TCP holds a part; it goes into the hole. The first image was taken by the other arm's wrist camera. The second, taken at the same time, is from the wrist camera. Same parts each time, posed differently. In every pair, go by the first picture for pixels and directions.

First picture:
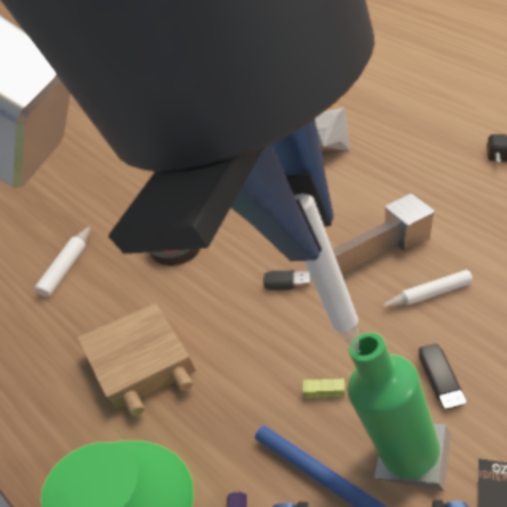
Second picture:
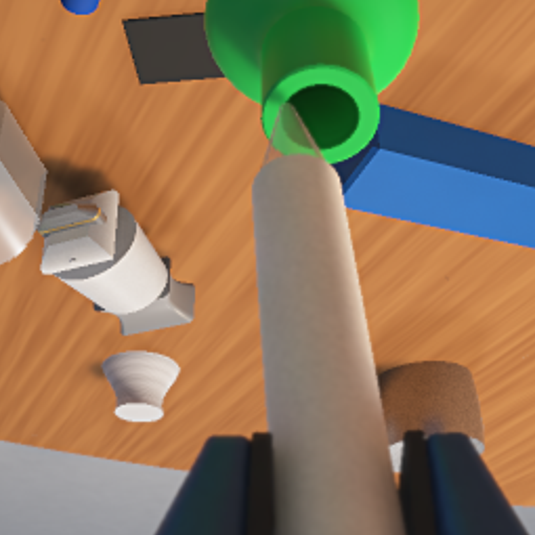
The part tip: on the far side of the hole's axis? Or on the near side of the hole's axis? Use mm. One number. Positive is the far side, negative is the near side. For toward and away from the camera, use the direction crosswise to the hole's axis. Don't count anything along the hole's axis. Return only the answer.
-2.7
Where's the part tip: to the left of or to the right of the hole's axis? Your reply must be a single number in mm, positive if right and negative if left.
-4.8
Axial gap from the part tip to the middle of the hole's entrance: 1.6 mm

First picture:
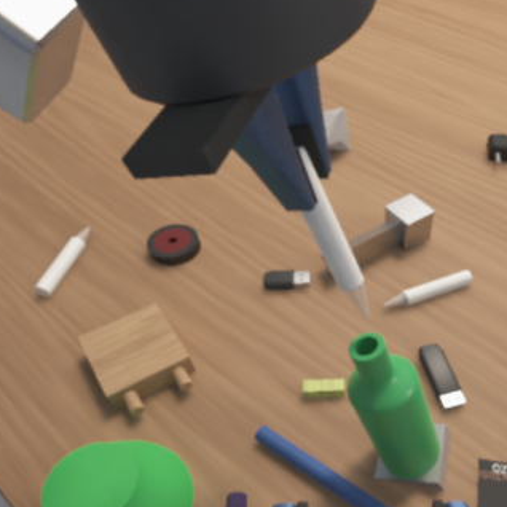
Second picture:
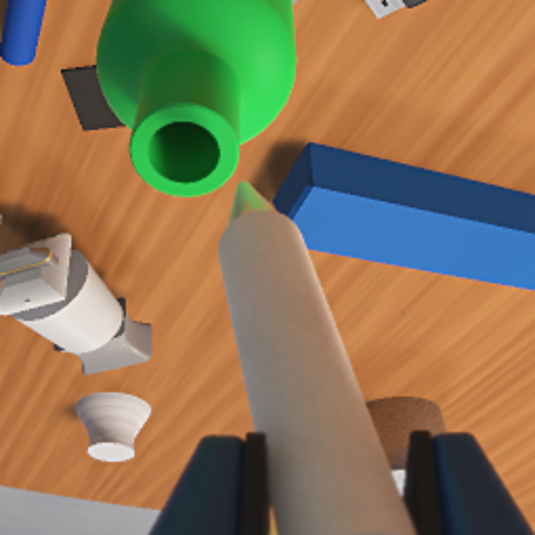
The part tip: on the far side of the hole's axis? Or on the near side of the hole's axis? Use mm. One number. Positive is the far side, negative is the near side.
7.6
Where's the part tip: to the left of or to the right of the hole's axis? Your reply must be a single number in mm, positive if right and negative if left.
5.4
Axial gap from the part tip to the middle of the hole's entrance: 8.8 mm

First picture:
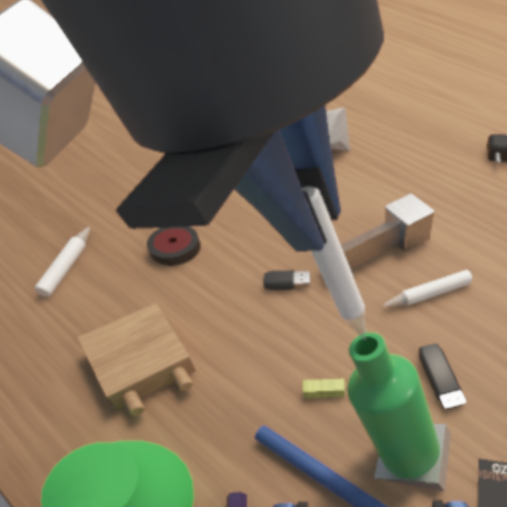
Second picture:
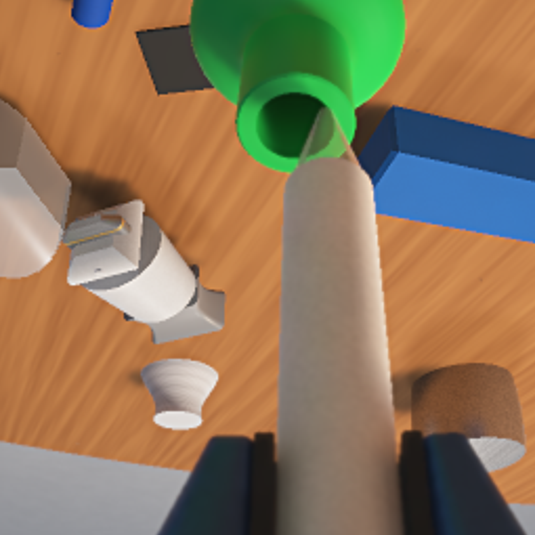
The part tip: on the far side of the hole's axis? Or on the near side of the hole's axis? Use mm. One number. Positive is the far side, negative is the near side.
4.8
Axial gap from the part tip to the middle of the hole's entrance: 0.2 mm

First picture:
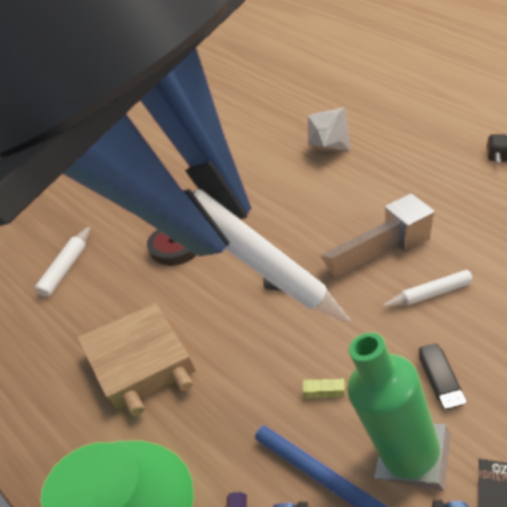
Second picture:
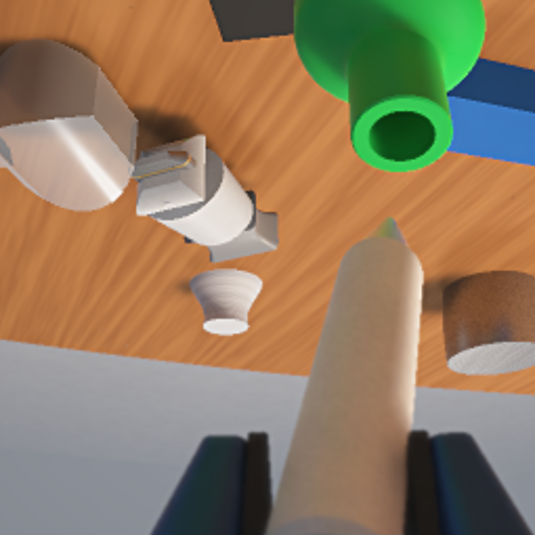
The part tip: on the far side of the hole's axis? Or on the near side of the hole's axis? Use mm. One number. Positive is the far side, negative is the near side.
-2.3
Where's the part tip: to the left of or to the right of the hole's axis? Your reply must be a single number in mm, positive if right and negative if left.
-2.7
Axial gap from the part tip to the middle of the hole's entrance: 20.3 mm

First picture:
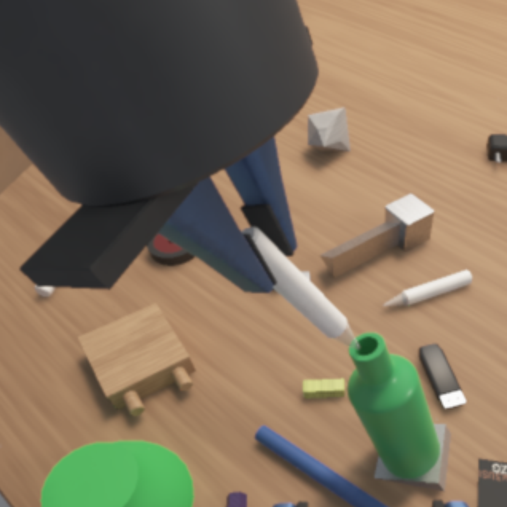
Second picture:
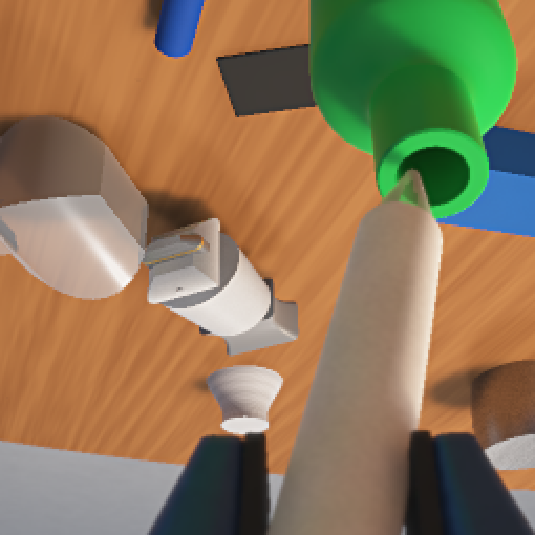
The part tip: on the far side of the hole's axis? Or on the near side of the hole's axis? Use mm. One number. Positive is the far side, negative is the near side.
-1.4
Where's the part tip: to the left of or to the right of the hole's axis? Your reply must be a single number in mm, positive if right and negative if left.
-3.8
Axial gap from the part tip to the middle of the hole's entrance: 2.4 mm
